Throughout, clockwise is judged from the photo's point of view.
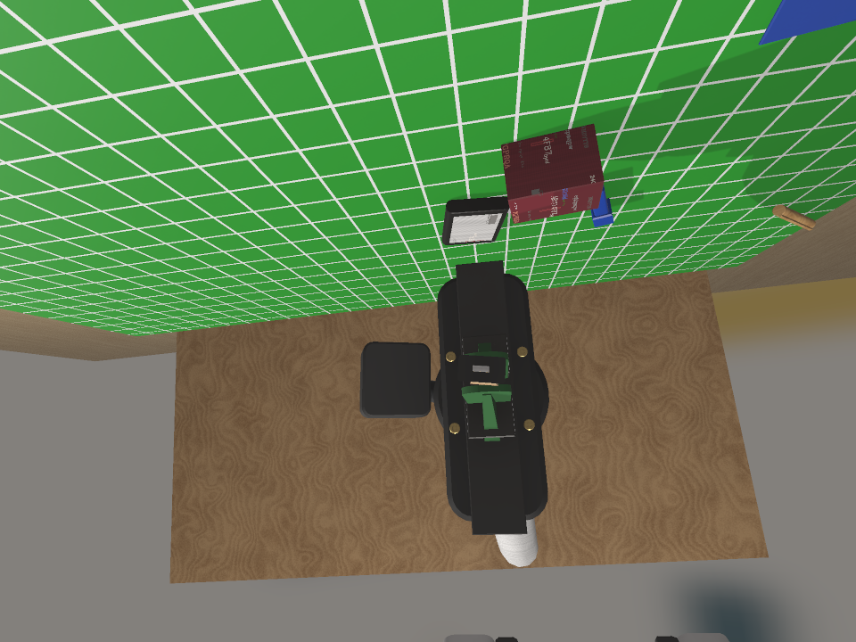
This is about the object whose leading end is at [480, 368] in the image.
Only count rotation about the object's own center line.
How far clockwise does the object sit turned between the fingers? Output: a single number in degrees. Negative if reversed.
7
